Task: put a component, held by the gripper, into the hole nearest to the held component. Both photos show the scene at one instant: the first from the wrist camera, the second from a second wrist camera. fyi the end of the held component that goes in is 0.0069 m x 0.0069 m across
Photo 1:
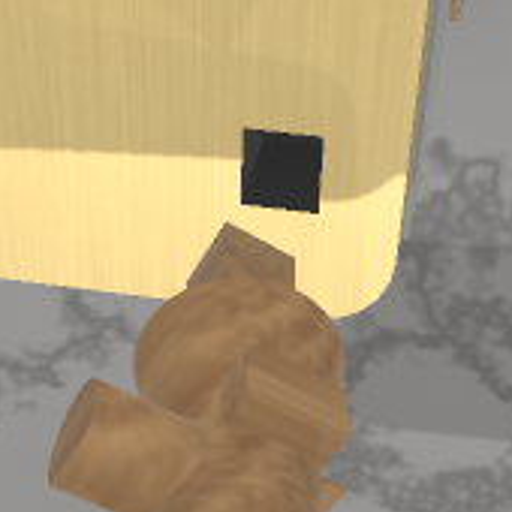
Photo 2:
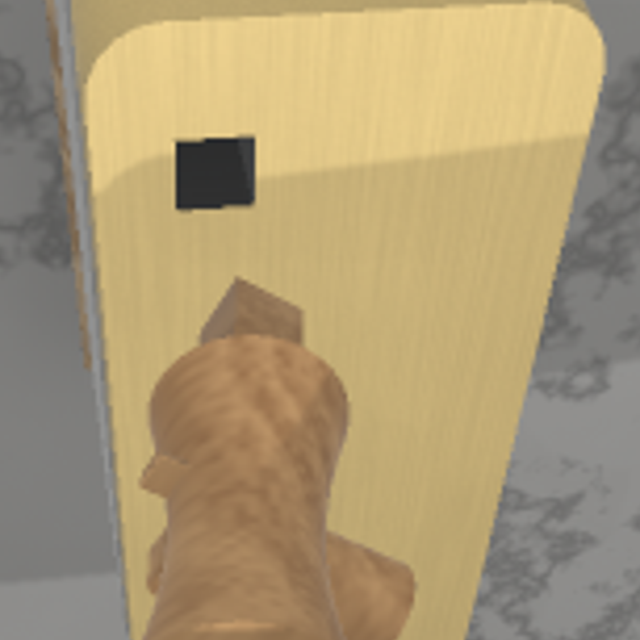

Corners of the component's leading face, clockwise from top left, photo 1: (226, 218), (295, 255), (254, 312), (187, 278)
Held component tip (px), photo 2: (251, 318)
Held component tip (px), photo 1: (240, 267)

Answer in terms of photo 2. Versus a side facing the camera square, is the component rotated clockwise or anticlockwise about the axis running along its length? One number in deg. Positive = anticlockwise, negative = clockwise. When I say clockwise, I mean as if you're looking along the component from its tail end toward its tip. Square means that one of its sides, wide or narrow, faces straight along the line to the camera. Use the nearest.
-28.9

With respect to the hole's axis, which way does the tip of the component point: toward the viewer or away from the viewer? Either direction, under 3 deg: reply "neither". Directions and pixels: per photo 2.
Away

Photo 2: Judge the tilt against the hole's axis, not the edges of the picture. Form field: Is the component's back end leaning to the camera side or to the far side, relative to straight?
The back end leans 5.3° to the camera side.
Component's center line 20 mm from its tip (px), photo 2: (247, 468)
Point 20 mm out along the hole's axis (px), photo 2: (245, 308)
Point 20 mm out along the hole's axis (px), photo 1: (246, 281)
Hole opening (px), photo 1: (281, 171)
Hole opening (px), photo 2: (215, 174)
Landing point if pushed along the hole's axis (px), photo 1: (275, 158)

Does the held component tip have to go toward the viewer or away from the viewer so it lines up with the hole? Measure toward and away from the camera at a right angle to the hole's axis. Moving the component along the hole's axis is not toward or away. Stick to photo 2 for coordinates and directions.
Toward

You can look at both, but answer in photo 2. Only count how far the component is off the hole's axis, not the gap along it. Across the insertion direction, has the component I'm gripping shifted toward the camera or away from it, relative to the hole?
It has shifted away from the camera.
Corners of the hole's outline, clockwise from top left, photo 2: (174, 140), (255, 135), (254, 205), (176, 211)

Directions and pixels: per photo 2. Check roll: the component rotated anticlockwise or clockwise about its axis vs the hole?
Clockwise
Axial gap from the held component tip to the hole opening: 20.0 mm
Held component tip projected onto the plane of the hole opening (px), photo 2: (221, 185)
